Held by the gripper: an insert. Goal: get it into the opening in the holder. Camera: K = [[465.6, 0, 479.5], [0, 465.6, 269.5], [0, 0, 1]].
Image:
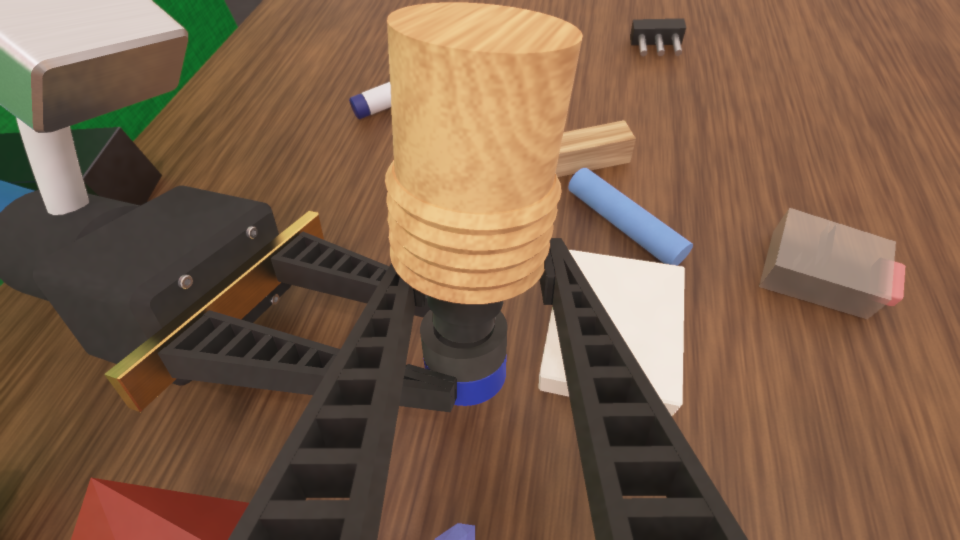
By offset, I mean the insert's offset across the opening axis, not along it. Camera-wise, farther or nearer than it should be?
Nearer
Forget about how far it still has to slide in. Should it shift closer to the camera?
No
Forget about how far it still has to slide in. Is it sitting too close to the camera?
Yes
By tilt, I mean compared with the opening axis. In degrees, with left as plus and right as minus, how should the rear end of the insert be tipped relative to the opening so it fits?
+5°
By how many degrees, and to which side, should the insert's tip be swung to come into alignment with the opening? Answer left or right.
5 degrees, right
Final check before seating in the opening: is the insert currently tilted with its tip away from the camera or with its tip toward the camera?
It is tilted with its tip 3° away from the camera.
